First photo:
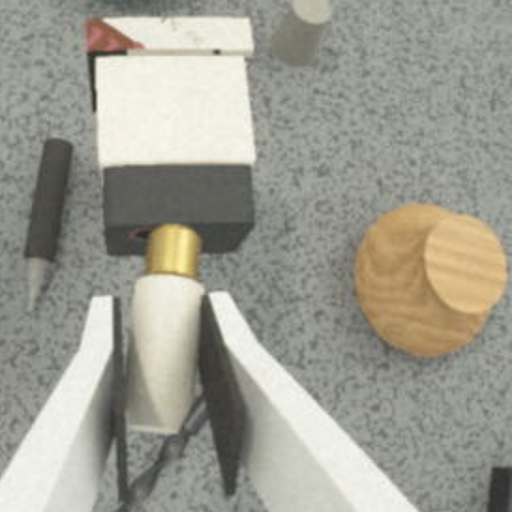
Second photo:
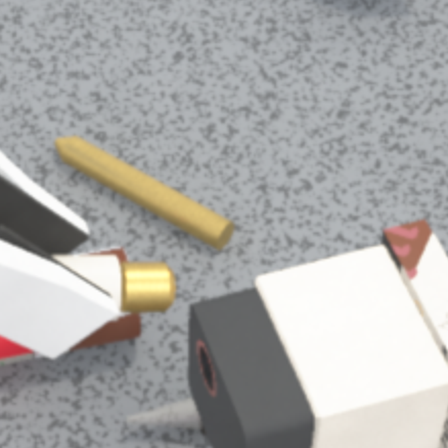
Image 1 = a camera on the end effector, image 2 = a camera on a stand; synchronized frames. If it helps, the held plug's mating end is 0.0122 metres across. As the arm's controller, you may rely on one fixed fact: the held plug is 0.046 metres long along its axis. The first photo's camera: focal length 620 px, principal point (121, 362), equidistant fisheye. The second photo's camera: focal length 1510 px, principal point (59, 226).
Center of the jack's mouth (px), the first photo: (154, 234)
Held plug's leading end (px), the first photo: (175, 232)
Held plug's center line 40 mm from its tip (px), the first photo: (157, 400)
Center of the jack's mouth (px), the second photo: (206, 368)
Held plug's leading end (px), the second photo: (171, 287)
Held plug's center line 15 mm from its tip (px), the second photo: (110, 288)
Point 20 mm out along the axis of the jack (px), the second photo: (134, 387)
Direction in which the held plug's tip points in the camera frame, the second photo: [0.99, -0.01, 0.15]
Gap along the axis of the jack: 0.0107 m
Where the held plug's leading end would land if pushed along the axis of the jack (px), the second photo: (213, 276)
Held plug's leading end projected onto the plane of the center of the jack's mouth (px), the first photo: (173, 189)
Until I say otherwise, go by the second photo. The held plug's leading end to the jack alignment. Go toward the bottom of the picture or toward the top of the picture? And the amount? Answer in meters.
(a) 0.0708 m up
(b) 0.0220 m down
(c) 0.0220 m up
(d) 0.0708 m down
b
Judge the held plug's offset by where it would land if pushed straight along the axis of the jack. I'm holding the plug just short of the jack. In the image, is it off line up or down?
up
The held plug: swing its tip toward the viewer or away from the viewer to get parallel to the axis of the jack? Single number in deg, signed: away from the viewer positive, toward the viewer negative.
-2.7
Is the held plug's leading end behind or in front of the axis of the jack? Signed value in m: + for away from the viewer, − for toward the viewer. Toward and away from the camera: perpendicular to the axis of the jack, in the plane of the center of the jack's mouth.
-0.0365
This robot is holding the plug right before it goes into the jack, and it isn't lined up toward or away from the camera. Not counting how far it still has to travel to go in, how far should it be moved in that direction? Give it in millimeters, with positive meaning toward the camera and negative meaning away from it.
-36.5 mm
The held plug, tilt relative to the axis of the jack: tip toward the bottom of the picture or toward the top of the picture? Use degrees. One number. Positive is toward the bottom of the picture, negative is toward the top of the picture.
12.9
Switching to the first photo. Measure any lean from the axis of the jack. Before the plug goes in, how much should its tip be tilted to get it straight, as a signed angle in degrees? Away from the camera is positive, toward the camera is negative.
-10.2°
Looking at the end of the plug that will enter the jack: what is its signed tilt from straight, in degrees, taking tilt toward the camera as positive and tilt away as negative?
-10.2°
